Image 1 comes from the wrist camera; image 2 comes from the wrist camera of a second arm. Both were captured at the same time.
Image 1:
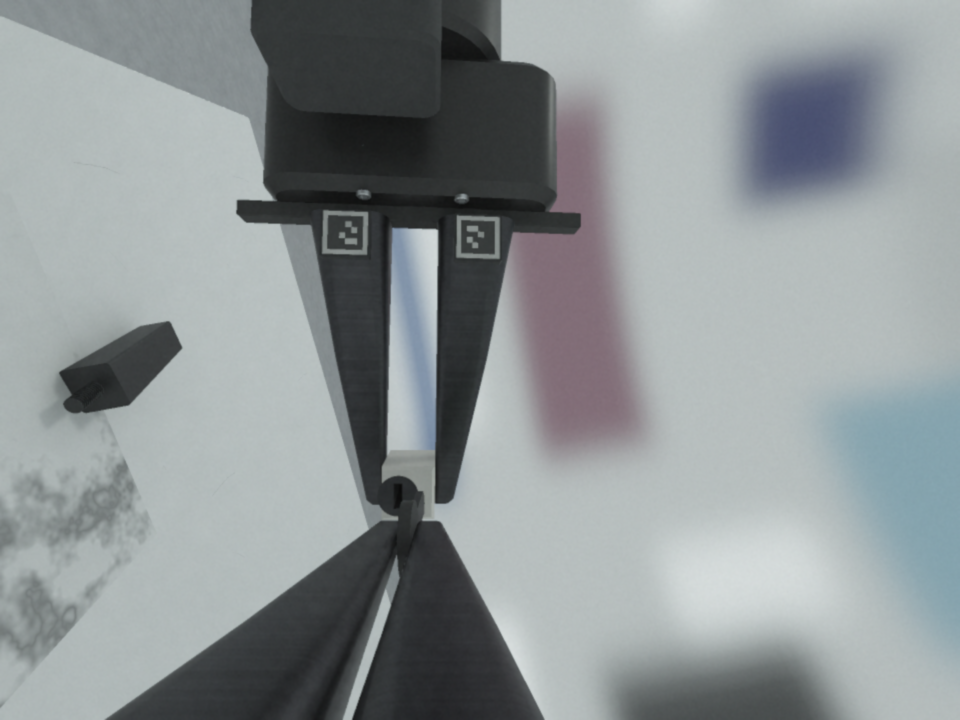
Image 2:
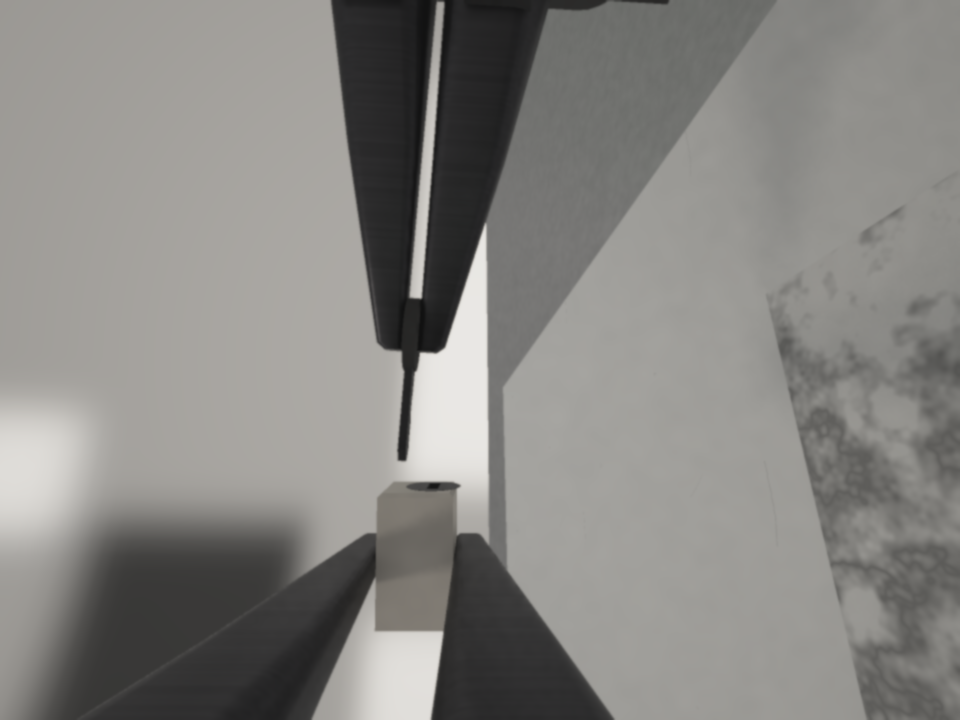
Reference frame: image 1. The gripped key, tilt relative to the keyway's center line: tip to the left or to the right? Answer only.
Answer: right
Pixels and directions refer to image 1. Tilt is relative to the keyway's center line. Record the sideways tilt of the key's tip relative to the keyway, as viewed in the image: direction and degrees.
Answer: Right, 3.6°
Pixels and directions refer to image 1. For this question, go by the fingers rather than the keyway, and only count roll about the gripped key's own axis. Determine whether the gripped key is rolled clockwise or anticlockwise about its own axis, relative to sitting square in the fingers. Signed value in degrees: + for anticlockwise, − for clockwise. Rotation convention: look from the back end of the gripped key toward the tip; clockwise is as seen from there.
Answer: +2.9
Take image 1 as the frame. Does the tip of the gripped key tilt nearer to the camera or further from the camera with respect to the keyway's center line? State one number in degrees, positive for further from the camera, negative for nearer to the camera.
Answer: -2.1
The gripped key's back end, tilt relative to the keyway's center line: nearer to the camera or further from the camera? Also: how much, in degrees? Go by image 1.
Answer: 2.1° further
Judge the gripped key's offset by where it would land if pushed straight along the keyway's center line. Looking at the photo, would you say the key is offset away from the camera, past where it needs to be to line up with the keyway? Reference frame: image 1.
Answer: No
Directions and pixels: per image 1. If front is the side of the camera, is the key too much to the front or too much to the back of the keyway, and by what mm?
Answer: Too much to the front, 1.8 mm.
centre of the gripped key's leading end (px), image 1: [421, 499]
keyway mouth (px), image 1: [397, 496]
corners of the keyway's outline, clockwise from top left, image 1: [393, 483], [402, 483], [402, 508], [393, 508]
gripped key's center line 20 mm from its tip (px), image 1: [414, 522]
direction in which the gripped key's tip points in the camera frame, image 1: [-0.02, -0.02, 1.00]
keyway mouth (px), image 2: [433, 486]
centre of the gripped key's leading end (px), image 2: [402, 460]
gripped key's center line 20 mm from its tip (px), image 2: [408, 380]
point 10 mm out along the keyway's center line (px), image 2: [434, 445]
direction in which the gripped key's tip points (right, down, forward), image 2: [-0.07, 0.99, -0.10]
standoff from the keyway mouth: 6.2 mm
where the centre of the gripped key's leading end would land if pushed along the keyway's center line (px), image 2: [401, 486]
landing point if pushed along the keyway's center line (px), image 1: [421, 494]
